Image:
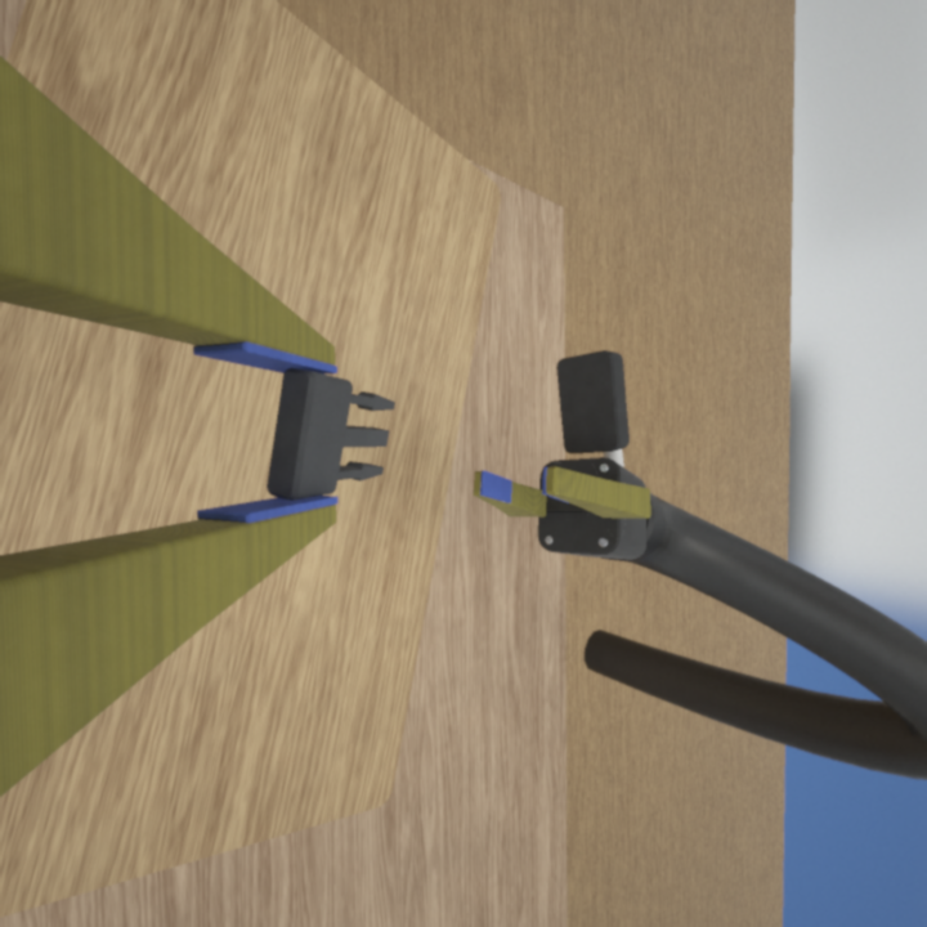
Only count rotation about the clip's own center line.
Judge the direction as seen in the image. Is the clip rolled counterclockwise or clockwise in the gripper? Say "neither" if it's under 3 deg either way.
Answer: Clockwise
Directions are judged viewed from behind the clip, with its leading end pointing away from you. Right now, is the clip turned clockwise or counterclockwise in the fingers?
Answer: Clockwise
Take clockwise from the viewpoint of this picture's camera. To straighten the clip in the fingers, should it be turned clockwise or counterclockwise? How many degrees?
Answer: Counterclockwise, 11 deg
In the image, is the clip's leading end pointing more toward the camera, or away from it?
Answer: Away
